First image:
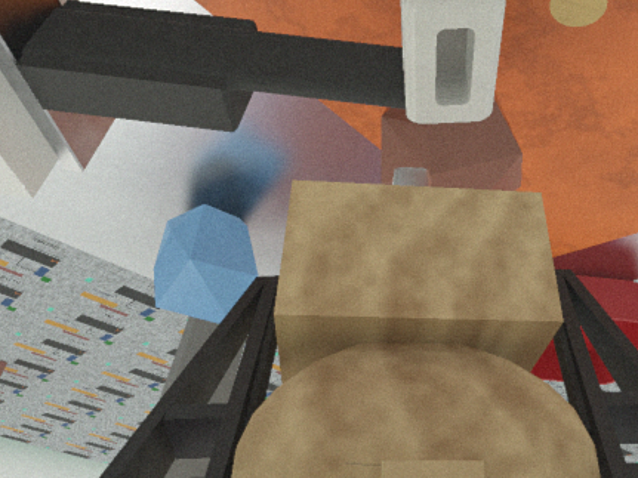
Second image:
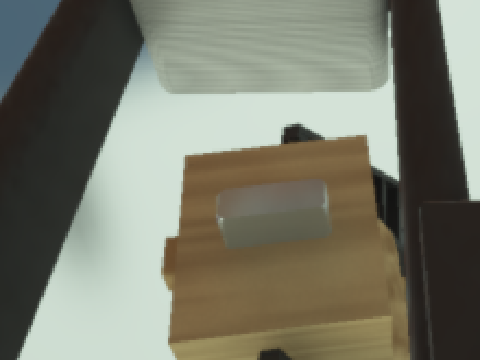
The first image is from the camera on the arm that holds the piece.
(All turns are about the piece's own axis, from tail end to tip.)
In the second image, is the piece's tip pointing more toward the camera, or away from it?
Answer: Toward
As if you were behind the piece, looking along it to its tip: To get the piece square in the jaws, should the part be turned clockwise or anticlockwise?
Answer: Anticlockwise
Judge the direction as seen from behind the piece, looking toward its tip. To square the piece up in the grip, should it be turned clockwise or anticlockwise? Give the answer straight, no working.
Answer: Anticlockwise
